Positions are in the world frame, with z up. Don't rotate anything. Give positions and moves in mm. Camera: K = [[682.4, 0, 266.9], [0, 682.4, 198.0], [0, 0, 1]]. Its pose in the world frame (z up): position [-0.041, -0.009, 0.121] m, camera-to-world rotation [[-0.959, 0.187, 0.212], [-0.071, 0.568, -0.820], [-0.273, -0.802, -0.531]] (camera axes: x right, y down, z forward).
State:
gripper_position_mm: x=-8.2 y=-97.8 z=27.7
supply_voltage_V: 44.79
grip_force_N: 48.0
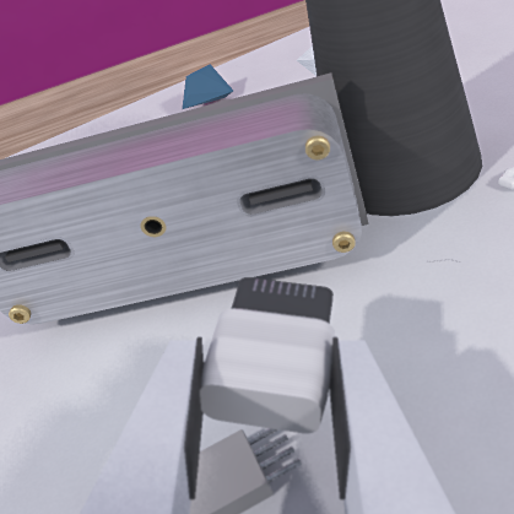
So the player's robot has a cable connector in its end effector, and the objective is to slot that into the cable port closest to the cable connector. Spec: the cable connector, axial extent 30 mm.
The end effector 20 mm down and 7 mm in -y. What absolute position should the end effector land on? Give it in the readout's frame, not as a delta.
x=-8.2 y=-104.8 z=7.7

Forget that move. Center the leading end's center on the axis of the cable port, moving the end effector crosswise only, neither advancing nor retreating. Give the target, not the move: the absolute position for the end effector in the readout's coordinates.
x=-8.2 y=-97.8 z=29.5
